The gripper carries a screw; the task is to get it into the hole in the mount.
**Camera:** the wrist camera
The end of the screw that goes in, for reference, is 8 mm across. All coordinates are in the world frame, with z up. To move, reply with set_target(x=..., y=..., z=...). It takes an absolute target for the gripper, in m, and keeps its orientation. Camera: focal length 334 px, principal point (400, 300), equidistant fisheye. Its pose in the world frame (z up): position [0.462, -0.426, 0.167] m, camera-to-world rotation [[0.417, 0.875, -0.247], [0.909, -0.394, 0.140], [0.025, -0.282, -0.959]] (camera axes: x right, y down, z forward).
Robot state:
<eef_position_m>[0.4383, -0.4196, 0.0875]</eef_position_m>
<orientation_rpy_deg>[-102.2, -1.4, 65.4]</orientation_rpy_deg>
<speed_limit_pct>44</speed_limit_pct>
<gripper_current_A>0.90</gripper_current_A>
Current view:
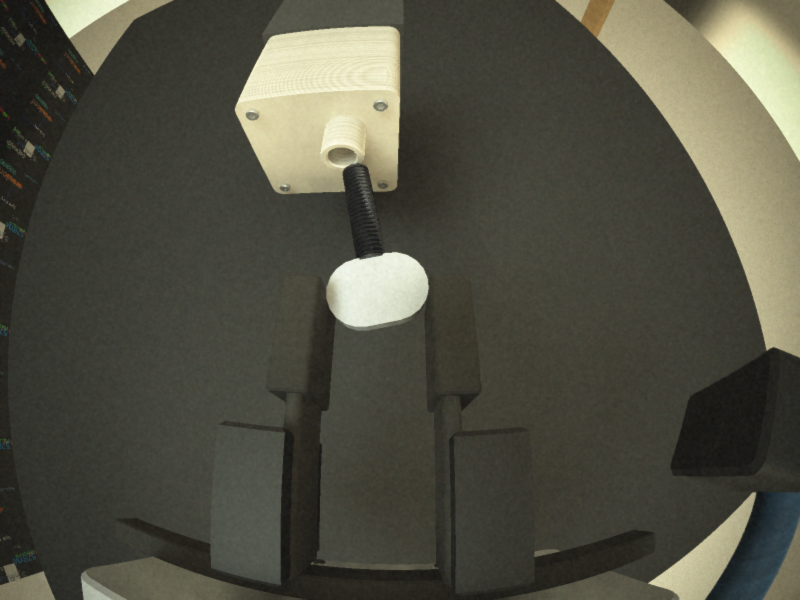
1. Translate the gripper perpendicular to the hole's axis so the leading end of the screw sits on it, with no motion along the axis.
set_target(x=0.4366, y=-0.4234, z=0.0891)

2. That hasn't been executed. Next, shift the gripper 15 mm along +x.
set_target(x=0.4533, y=-0.4196, z=0.0875)
